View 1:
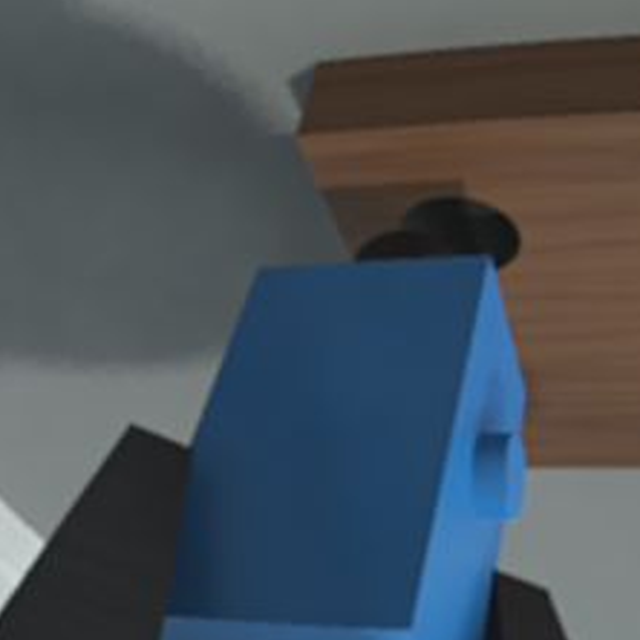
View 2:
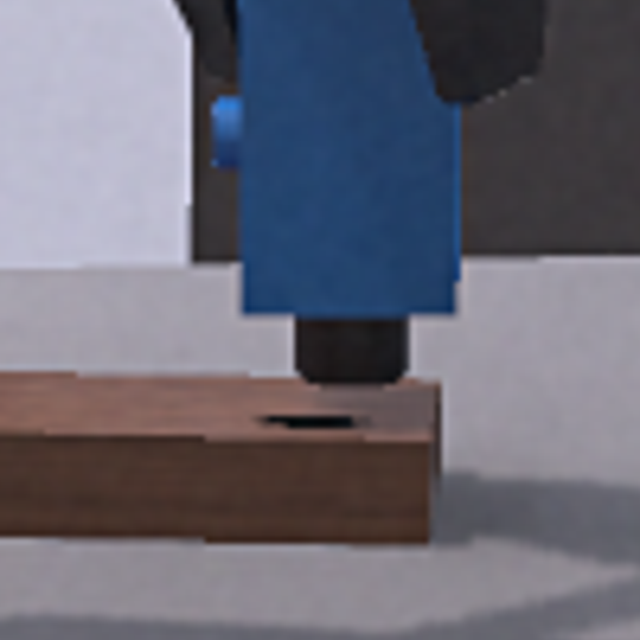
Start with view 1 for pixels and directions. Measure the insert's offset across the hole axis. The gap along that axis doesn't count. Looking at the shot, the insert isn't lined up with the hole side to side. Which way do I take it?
Right

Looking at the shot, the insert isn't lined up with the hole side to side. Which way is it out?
Left

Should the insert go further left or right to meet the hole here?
right

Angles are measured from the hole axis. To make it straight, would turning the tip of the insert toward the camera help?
Yes

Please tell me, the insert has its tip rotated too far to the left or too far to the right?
Too far to the right.
